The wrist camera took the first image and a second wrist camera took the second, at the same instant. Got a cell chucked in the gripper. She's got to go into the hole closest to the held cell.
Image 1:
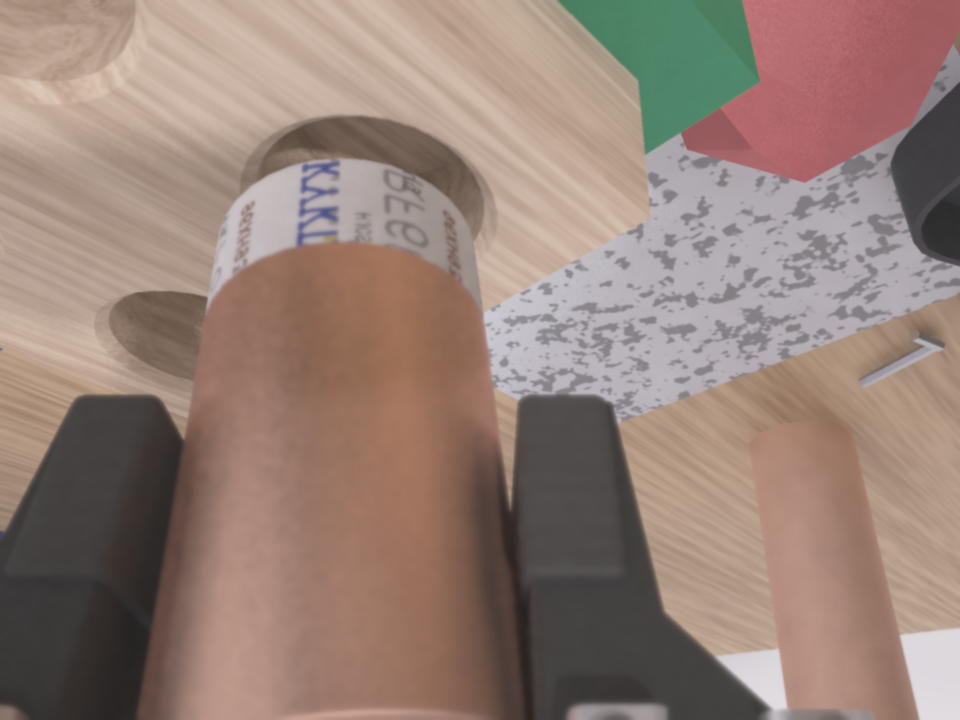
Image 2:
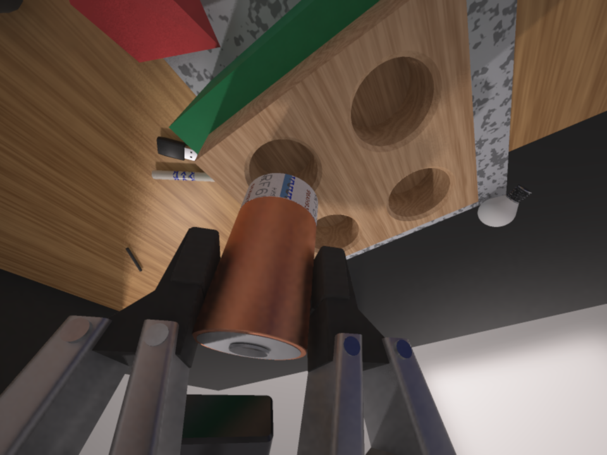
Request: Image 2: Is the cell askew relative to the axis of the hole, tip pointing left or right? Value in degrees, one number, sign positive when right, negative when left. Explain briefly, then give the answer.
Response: Tip at (282,202)
50 mm back along its center line: (258,309)
If it were straight, that would be at (283,304)
The difference has a component of 26.5 px left
At about 3.24 px/mm, that's 26.5 / 3.24 = 8.2 mm
Its tail end leans asin(8.2 / 50) = 9° that way, so its tip points right
Answer: 9
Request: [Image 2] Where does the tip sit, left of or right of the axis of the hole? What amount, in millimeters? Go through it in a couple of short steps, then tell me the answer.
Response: Tip at (282,202), hole at (283,174)
Gap along the axis ≈ 13.6 mm
Pushed straight in, it lands at (282,185)
Its miss has a component of 1.7 px left
Scale that way ≈ 2.03 px/mm
Offset = 1.7 / 2.03 = 0.8 mm
Answer: left, 0.8 mm
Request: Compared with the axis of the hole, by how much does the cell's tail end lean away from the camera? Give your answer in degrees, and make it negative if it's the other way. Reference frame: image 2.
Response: 5
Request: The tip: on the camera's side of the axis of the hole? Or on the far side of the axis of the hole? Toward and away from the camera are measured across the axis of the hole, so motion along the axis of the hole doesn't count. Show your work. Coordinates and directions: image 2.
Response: Image 2: tip at (282,202), hole at (283,174)
Image 1: tip at (349,261), hole at (370,216)
Let g be the gap along the axis, d the offset away from image 2's camera, and s the offset to the right in image 2
s ≈ -0.9 mm
In image 2 it looks 12.3 mm out along the axis: 0.52 g + 0.85 d + 0.01 s = 12.3
In image 1 it looks 6.3 mm out along the axis: 0.75 g - 0.6 d + 0.27 s = 6.3
Solving: g = 13.6 mm, d = 6.1 mm
Answer: far side
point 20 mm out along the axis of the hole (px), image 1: (352,328)
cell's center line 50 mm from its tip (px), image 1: (345,641)
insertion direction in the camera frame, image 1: [0.05, -0.85, 0.53]
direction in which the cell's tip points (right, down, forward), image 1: [-0.10, -0.77, 0.63]
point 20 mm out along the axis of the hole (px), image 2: (284,200)
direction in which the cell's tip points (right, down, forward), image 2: [0.10, -0.76, 0.64]
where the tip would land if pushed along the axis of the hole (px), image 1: (362,186)
